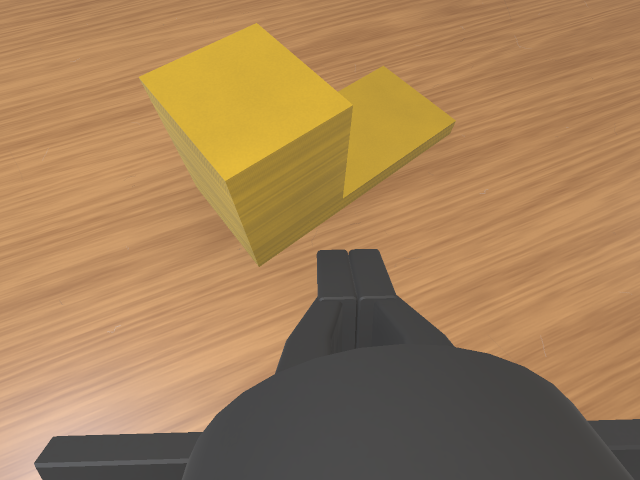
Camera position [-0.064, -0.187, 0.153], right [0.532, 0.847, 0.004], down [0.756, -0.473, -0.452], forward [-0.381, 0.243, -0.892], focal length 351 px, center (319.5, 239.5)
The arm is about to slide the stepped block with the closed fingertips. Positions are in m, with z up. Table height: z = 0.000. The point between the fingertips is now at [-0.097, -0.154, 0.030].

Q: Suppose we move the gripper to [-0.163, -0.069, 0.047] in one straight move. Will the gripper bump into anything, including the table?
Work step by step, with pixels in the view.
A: Path of the gripper's tip: [347, 279] to [422, 58]
Height above the table: 0.030 m to 0.047 m
Nothing is in the way.
Answer: No.
